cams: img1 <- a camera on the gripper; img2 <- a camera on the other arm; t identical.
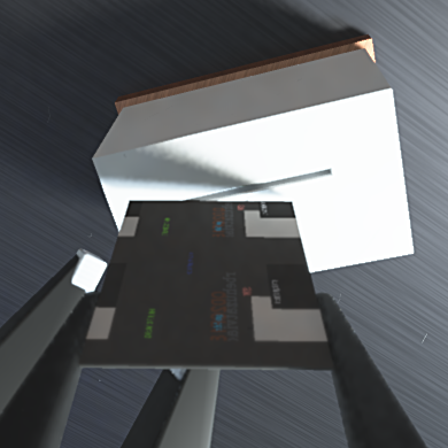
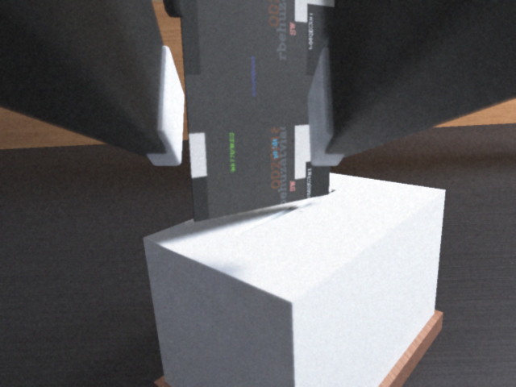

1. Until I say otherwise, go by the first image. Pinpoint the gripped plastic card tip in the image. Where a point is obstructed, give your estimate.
(210, 201)
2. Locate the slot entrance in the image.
(247, 189)
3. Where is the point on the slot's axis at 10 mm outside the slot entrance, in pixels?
(247, 202)
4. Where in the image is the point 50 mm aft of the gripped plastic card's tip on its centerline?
(208, 279)
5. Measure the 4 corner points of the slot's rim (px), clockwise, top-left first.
(169, 203), (328, 168), (330, 174), (170, 208)
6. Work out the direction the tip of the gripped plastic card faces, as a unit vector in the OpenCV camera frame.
[0.02, -0.47, 0.88]
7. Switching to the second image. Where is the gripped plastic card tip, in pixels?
(268, 206)
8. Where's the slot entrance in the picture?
(292, 208)
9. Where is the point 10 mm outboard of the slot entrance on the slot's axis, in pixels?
(291, 181)
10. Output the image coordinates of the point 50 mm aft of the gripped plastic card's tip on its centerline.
(266, 49)
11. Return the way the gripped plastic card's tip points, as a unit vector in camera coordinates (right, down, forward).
[0.02, 0.97, 0.25]
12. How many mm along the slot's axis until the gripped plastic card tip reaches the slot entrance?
4.3 mm
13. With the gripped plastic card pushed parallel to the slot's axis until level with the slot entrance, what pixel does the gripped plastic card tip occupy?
(269, 218)
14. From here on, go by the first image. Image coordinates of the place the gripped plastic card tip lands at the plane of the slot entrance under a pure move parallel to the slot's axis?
(211, 195)
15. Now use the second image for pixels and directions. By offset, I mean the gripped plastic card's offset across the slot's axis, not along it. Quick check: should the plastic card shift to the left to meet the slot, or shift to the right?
It should shift to the right.
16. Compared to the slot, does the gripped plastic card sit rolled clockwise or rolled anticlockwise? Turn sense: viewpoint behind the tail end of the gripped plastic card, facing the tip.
Clockwise
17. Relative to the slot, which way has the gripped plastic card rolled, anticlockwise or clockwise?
Clockwise
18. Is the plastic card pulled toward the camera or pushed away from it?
pulled
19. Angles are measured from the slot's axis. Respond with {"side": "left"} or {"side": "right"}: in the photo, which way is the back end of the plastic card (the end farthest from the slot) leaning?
{"side": "right"}
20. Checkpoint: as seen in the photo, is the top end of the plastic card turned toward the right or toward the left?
right
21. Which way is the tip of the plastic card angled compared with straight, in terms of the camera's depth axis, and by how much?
Toward the camera, 3°
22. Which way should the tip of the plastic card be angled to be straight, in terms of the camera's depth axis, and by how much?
Away from the camera, 3°
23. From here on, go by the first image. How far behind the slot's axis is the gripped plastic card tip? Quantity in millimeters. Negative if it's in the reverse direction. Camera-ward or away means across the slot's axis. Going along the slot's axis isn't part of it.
3.7
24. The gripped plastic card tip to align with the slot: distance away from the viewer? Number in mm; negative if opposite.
-3.7
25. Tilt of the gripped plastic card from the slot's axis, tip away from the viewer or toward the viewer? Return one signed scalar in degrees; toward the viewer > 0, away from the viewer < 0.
-2
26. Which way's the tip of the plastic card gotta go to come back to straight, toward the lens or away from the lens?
Toward
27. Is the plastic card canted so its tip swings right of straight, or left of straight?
Left
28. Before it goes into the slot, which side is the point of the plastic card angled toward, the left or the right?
It's angled toward the left.
